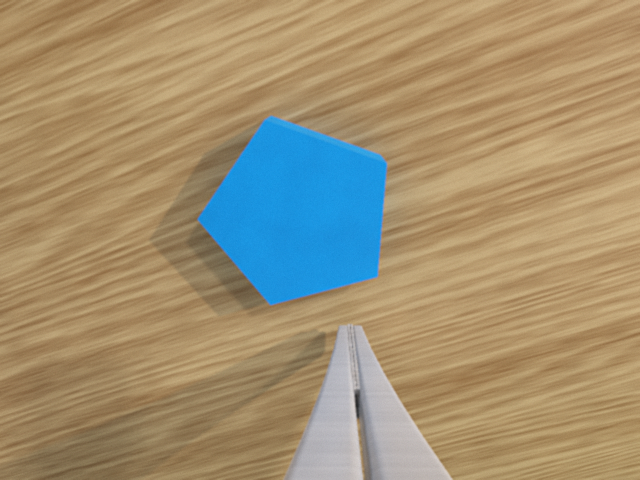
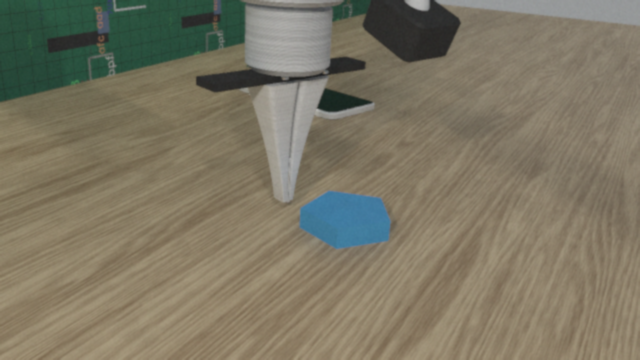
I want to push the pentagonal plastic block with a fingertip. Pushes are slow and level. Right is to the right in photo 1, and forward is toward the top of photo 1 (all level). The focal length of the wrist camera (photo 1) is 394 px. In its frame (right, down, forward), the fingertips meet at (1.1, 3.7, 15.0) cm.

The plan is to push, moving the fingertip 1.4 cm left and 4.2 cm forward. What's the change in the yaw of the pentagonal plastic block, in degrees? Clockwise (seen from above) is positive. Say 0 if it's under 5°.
0

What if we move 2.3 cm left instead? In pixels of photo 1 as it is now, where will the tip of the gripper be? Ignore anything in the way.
(289, 336)

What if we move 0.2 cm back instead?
(349, 341)

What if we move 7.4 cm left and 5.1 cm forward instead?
(131, 207)

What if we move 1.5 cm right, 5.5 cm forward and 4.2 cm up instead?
(430, 248)

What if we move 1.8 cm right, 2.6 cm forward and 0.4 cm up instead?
(405, 280)
